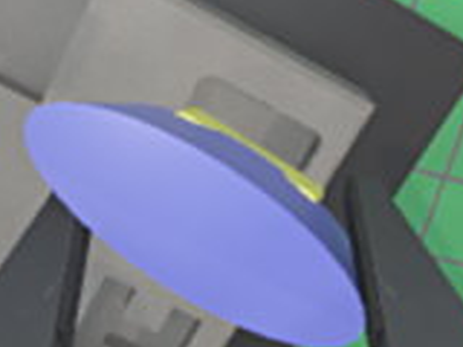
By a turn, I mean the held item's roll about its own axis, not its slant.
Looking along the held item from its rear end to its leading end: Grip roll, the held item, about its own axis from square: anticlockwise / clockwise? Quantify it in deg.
Clockwise, 30°

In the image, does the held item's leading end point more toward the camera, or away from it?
Away

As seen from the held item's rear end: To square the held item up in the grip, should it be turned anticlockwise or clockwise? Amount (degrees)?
Anticlockwise, 30°

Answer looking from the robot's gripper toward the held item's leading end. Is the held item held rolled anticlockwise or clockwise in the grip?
Clockwise
